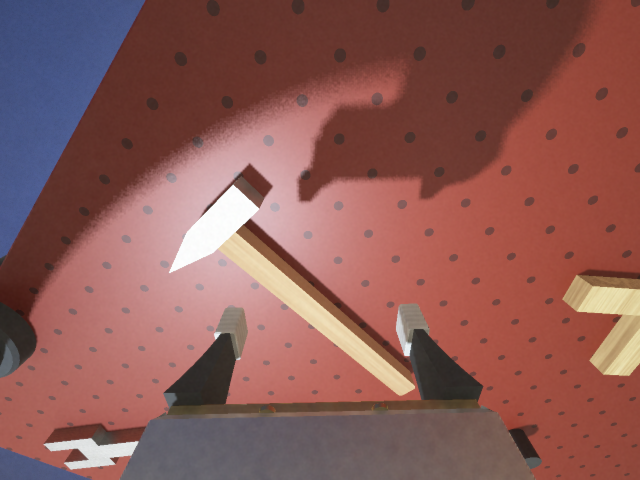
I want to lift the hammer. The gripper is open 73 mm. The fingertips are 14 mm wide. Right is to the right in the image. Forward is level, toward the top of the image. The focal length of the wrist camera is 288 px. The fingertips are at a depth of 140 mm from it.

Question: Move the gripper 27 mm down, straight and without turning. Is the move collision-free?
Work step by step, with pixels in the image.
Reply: Path of the gripper's tip: (321, 318) to (320, 285)
Height above the table: 92 mm to 65 mm
Nothing is in the way.
Answer: Yes
